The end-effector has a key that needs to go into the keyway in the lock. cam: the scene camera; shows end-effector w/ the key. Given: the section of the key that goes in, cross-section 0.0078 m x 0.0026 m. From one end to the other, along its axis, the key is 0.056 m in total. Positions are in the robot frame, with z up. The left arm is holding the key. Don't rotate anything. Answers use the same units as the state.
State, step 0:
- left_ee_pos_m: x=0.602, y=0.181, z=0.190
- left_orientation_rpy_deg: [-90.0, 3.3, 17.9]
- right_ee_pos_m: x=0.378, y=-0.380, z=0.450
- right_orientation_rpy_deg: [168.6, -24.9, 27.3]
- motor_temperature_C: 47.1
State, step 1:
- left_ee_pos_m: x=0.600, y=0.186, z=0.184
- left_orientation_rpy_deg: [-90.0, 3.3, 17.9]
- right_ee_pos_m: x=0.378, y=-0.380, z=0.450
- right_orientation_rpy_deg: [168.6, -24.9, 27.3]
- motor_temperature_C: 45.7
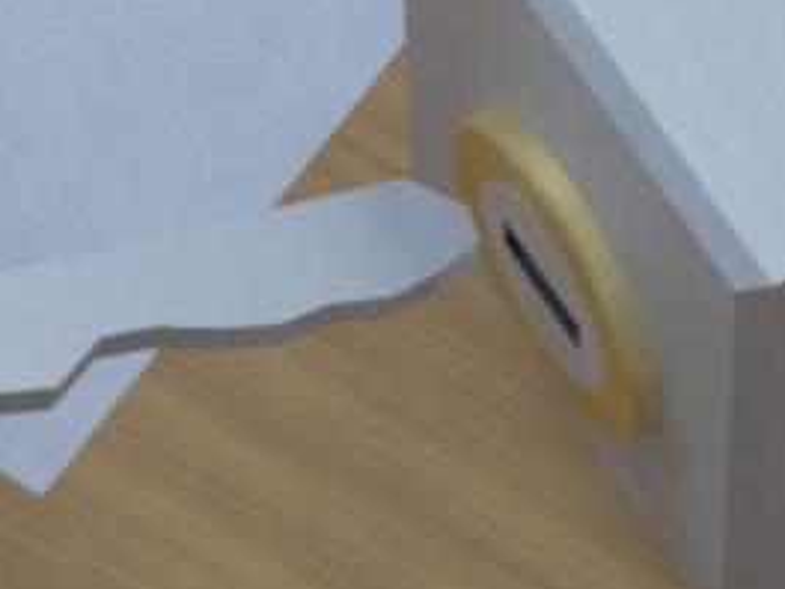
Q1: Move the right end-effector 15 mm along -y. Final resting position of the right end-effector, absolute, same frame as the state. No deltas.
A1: x=0.378, y=-0.395, z=0.450
